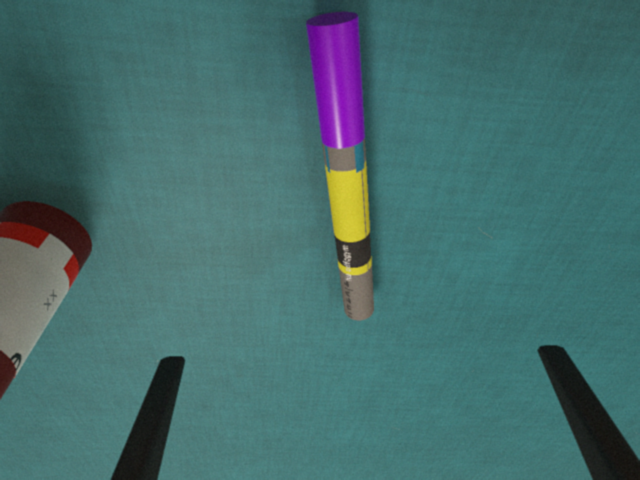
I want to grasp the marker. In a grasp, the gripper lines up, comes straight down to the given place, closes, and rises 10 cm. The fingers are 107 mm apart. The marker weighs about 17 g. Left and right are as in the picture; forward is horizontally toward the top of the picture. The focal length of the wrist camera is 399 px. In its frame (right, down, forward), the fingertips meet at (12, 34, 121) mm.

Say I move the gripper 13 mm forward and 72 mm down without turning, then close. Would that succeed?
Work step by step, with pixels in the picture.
Open fingertips: (218, 191) and (474, 183)
Their height above the table: 5 mm
Way in: clear.
The fingers overlap it by 11 mm from their tips.
Width at the pads: 15 mm
Once gripped, the pads press on it about 5° from head-on.
Weight: about 17 g
Center of mass: (349, 201), 6 mm horizontally from the middle of where it's gripped
The pads can hold that.
Answer: Yes.
